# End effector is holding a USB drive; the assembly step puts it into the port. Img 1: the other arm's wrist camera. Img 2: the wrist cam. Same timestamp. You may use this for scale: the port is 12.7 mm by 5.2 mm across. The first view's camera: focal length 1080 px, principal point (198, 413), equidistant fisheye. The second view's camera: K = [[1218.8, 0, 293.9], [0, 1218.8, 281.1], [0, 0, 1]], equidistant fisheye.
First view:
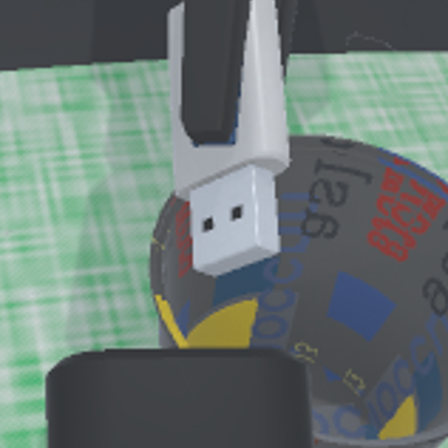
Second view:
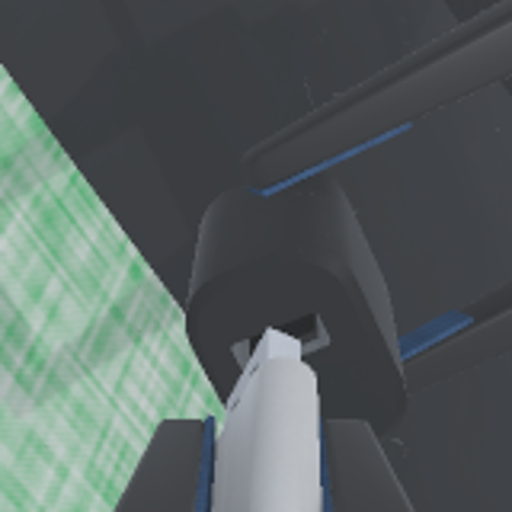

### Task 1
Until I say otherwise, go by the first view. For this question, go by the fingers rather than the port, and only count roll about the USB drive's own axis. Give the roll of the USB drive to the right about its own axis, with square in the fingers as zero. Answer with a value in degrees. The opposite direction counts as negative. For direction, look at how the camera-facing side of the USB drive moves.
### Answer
-25.7
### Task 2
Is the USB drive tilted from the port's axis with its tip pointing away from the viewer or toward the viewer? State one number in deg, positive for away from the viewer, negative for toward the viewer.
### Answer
-0.4
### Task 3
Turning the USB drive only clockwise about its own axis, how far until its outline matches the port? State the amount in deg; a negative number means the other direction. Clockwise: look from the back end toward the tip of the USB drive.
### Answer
39.7
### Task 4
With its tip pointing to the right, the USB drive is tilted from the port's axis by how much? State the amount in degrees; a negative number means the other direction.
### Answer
0.2
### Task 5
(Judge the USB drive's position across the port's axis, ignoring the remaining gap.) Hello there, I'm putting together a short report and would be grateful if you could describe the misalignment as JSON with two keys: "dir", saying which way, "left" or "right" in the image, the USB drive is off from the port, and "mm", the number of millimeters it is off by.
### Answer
{"dir": "right", "mm": 4.3}
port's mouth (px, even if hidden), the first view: (208, 370)
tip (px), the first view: (236, 261)
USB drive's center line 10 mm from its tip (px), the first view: (231, 194)
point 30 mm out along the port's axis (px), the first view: (198, 160)
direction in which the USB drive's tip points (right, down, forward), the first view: [0.05, 0.98, -0.21]
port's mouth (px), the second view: (280, 344)
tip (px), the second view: (263, 372)
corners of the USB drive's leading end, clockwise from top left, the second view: (268, 325), (301, 340), (258, 417), (225, 403)
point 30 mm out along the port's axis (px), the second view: (280, 466)
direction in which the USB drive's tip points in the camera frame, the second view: [0.00, -0.41, 0.91]
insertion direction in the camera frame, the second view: [-0.01, -0.41, 0.91]
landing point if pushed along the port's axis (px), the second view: (265, 318)
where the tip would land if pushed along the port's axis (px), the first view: (242, 370)
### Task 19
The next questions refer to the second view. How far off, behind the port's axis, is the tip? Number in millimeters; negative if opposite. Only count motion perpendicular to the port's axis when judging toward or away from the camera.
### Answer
-3.9
